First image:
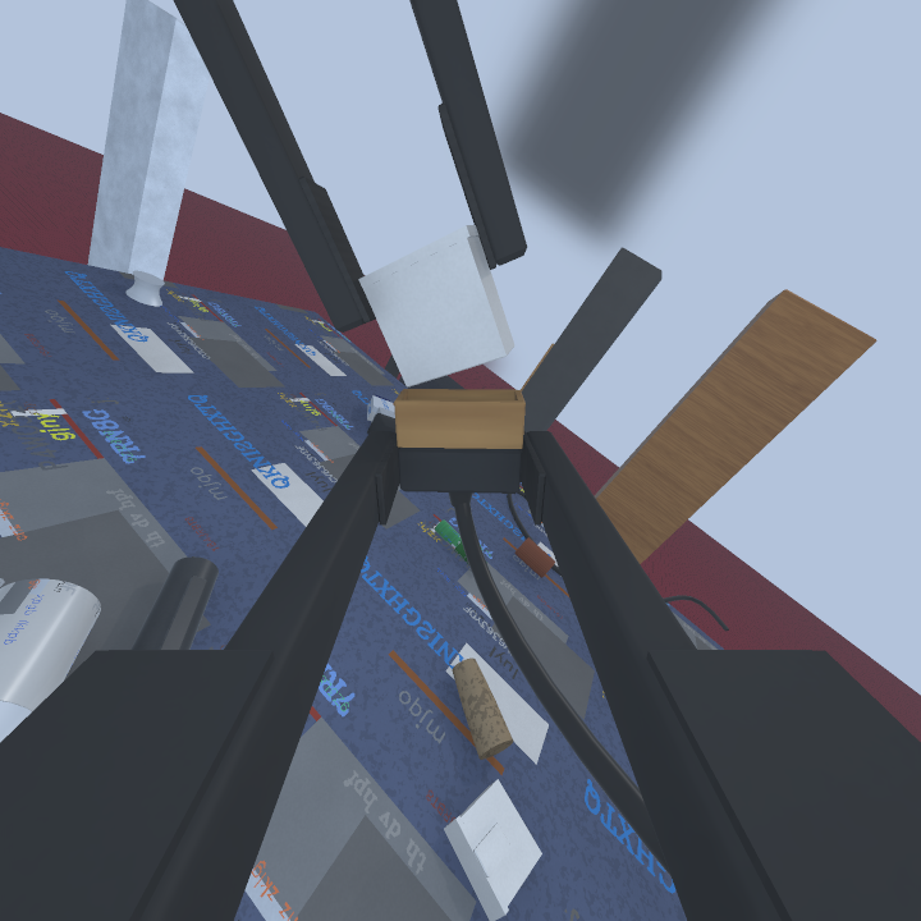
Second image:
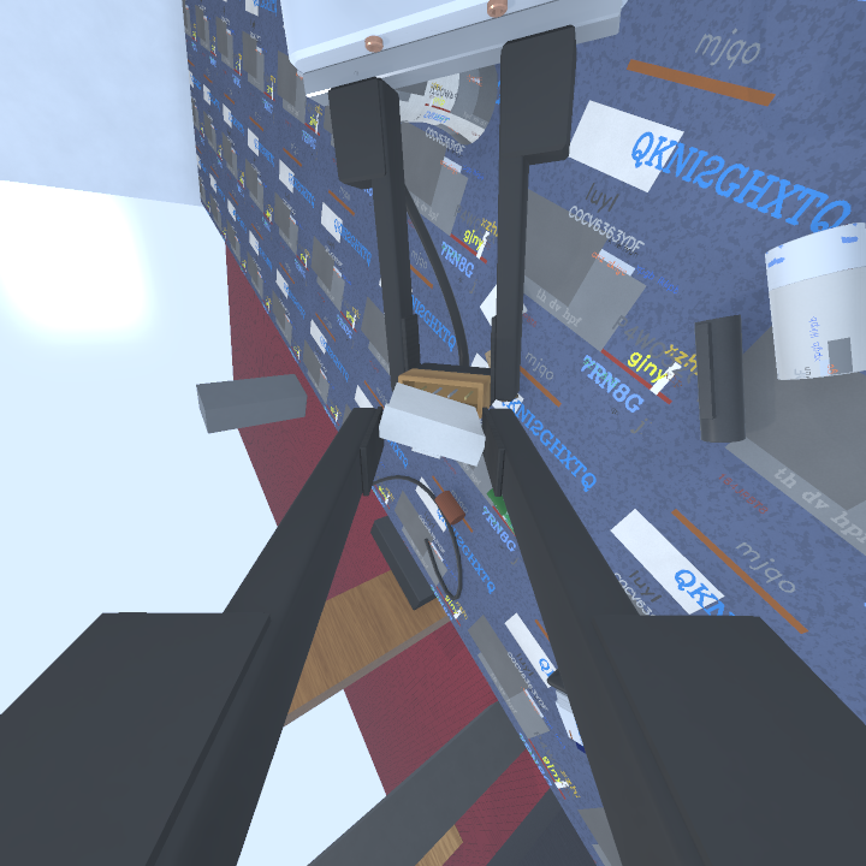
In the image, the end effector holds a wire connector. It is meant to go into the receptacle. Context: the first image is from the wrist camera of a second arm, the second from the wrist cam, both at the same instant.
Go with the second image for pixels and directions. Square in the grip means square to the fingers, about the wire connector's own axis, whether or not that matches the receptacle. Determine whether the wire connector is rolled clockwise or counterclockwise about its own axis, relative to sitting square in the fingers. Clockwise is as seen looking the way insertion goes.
clockwise
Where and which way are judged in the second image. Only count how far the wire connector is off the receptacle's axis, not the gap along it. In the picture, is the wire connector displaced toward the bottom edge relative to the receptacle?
Yes
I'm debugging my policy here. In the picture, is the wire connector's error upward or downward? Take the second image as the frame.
Downward
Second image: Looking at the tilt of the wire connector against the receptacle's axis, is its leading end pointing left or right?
left
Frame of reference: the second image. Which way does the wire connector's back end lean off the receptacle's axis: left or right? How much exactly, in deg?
right, 21 degrees
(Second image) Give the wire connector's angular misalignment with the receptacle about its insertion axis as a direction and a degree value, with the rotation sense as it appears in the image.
clockwise 18 deg
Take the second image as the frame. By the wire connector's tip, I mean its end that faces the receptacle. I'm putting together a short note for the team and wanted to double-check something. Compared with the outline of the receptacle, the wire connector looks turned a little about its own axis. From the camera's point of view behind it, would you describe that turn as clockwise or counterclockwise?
Clockwise
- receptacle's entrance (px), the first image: [460, 395]
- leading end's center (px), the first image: [459, 367]
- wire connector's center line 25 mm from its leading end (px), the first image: [418, 261]
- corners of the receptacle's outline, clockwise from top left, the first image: [407, 390], [515, 391], [518, 400], [401, 399]
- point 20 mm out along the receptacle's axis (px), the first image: [460, 308]
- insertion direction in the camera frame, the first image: [0.00, 0.91, 0.41]
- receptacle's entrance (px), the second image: [438, 396]
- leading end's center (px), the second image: [432, 406]
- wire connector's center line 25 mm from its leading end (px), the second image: [432, 434]
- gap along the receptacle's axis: 6.4 mm
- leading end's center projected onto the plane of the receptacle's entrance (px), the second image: [439, 400]
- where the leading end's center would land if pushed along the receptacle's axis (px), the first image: [459, 393]
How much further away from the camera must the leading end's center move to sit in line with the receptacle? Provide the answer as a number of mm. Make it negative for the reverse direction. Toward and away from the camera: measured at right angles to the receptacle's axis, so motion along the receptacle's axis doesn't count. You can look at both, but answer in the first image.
-1.4
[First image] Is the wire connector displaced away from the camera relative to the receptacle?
Yes
